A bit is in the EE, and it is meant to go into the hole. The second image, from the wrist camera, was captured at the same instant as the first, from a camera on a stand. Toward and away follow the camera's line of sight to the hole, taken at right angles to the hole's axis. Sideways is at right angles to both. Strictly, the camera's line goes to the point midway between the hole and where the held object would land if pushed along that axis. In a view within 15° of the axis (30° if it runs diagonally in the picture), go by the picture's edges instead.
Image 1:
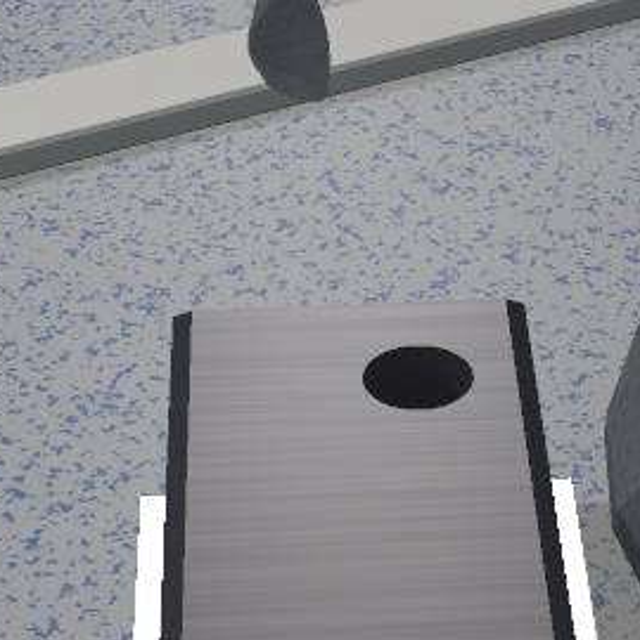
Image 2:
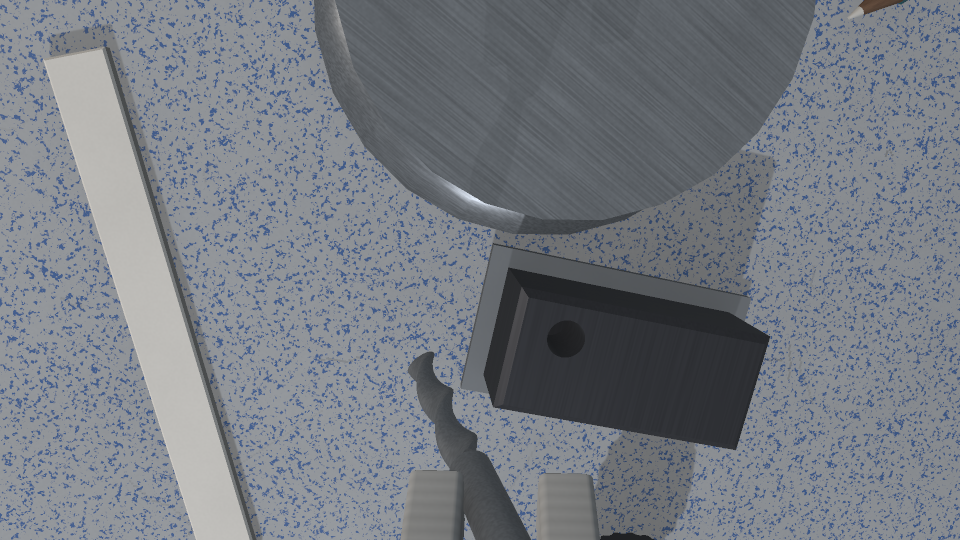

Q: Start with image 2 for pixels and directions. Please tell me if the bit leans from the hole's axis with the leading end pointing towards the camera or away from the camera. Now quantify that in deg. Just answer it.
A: Towards, 10°
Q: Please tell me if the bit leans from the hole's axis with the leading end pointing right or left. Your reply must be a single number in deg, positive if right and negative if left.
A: -7
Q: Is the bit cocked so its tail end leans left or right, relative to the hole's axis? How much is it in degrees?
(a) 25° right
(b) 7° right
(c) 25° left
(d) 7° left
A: b
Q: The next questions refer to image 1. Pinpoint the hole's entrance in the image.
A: (418, 377)
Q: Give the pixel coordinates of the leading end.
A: (294, 84)
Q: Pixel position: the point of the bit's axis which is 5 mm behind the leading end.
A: (287, 42)
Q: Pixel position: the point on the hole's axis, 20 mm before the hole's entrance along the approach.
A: (413, 175)
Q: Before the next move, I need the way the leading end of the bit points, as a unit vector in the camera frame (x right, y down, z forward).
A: [0.04, 0.58, 0.81]
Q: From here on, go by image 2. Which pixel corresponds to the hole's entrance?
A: (566, 339)
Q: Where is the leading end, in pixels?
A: (421, 362)
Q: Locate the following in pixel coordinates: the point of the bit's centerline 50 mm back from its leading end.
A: (477, 485)
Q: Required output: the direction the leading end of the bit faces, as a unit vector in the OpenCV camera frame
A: [-0.27, -0.30, 0.92]
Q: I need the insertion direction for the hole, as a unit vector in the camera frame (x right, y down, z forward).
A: [-0.09, -0.20, 0.98]
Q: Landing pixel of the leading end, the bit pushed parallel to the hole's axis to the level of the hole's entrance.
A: (420, 350)
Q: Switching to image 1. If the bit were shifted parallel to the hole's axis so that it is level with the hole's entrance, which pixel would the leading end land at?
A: (299, 172)
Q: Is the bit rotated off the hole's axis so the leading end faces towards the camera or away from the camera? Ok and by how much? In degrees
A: Away, 11°
